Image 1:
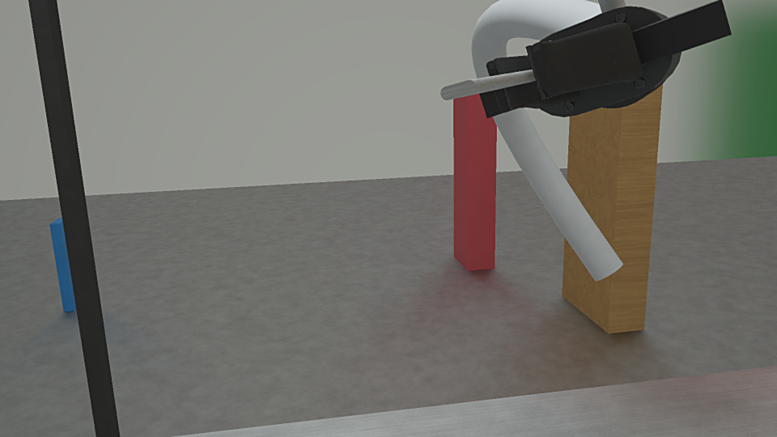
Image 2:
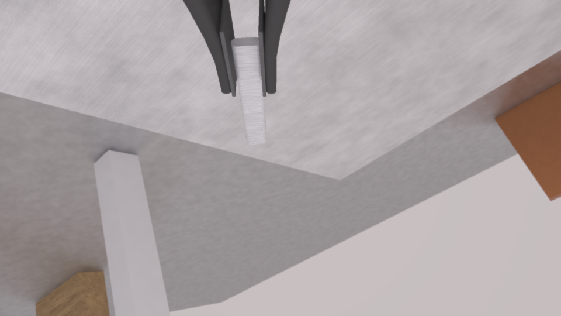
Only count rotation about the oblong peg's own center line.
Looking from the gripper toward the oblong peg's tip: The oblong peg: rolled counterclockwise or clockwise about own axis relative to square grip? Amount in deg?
Counterclockwise, 4.9°
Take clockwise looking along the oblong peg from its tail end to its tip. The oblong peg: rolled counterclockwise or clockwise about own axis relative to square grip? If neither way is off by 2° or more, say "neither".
Counterclockwise
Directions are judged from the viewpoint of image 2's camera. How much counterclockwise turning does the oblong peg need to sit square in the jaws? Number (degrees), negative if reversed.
-4.9
